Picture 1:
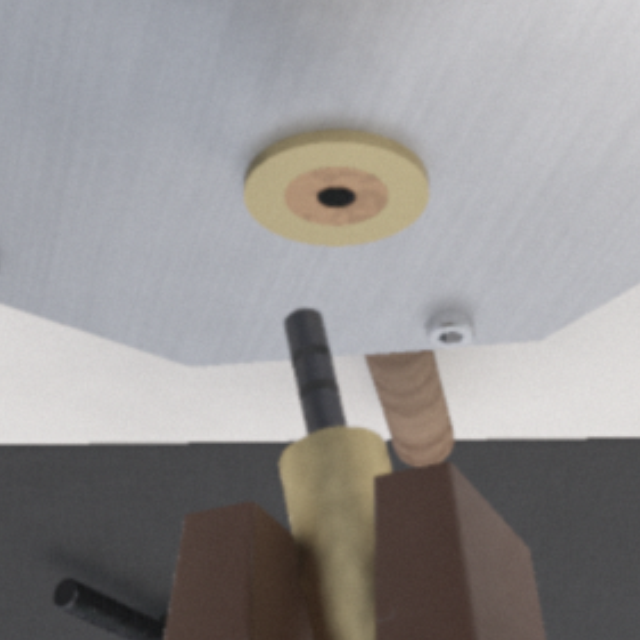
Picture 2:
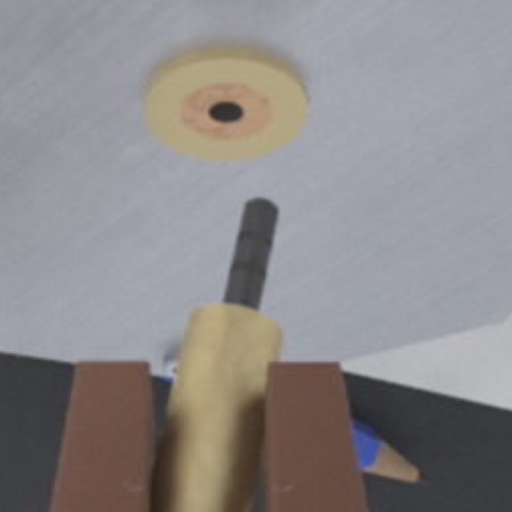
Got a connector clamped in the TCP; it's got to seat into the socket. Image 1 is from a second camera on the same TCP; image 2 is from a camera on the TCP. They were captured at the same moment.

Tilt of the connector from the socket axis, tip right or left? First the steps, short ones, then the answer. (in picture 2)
Tip at (262, 204)
30 mm back along its center line: (199, 495)
If it were straight, that would be at (271, 503)
The difference has a component of 72.0 px left
At about 11.93 px/mm, that's 72.0 / 11.93 = 6.0 mm
Its rear end leans asin(6.0 / 30) = 12° that way, so its tip points right
Answer: right

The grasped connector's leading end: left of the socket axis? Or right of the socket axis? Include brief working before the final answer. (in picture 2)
Tip at (262, 204), socket at (226, 112)
Gap along the axis ≈ 11.4 mm
Pushed straight in, it lands at (259, 111)
Its miss has a component of 33.6 px right
Scale that way ≈ 9.77 px/mm
Offset = 33.6 / 9.77 = 3.4 mm
Answer: right
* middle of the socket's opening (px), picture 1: (336, 196)
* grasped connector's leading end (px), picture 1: (302, 315)
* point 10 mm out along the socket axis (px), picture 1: (337, 292)
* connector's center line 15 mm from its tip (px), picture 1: (334, 466)
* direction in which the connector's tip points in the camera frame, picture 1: [-0.19, -0.74, 0.64]
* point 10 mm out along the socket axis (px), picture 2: (227, 192)
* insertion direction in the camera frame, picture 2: [0.01, -0.76, 0.65]
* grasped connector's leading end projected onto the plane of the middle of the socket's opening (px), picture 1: (302, 206)

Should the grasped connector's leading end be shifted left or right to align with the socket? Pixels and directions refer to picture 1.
right
